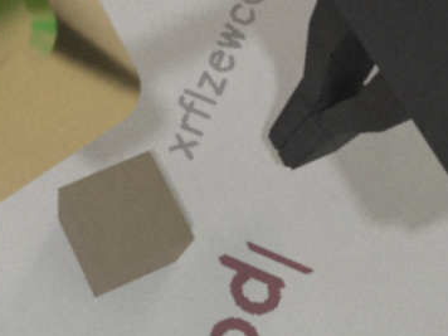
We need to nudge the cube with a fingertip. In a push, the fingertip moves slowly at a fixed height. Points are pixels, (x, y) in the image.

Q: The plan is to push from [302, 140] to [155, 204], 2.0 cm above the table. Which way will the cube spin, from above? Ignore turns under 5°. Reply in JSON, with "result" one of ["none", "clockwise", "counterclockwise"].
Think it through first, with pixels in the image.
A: In the image, it goes mostly left.
The center of mass is at [120, 227]. Projected to the push's height, it's at [122, 223].
The push's line passes through the center of mass.
Pushing left, through the center of mass, slides it with almost no turn.
Answer: {"result": "none"}
